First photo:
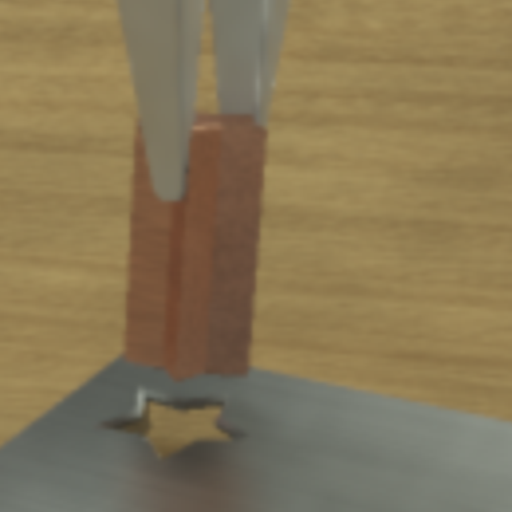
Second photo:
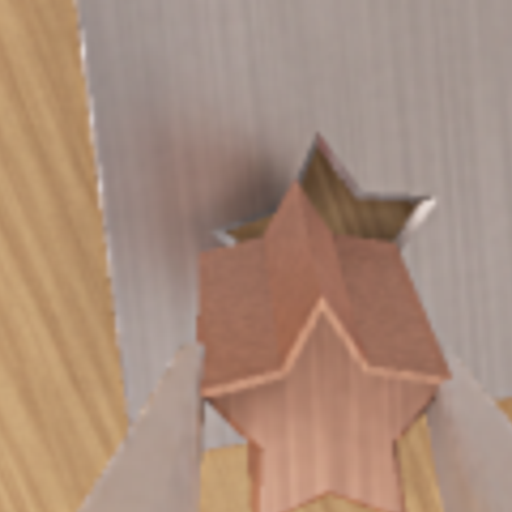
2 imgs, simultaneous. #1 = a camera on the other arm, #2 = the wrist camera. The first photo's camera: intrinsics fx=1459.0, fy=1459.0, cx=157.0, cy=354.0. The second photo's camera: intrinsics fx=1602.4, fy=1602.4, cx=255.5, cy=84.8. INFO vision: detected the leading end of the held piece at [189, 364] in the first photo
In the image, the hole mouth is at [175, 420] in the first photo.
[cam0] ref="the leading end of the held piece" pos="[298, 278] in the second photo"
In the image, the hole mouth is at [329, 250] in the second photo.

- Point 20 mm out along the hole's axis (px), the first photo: [175, 317]
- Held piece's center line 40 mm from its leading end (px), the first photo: [204, 142]
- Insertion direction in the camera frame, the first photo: [0.01, 0.91, 0.42]
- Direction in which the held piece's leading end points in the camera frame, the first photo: [-0.06, 0.95, 0.29]
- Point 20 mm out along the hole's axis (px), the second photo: [370, 297]
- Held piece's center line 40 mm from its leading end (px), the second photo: [323, 409]
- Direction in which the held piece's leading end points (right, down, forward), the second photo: [-0.03, -0.18, 0.98]
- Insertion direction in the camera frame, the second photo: [-0.18, -0.16, 0.97]
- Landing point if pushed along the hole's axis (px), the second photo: [283, 258]
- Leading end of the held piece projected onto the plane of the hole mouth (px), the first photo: [189, 407]

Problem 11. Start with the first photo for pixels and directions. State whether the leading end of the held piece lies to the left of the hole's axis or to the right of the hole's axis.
Right

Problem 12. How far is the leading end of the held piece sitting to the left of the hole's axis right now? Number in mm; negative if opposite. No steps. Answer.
-2.5

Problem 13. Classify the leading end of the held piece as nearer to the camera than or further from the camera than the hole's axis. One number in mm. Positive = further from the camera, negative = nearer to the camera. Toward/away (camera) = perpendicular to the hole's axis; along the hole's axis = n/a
5.1

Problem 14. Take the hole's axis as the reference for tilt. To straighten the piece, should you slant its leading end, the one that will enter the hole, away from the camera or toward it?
away

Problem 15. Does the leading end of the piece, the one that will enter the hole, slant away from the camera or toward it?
toward

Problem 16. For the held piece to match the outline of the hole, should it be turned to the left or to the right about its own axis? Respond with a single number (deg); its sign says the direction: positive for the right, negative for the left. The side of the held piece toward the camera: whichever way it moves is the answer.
3

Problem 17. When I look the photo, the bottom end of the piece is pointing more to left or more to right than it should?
left

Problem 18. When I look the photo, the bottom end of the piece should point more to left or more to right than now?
right
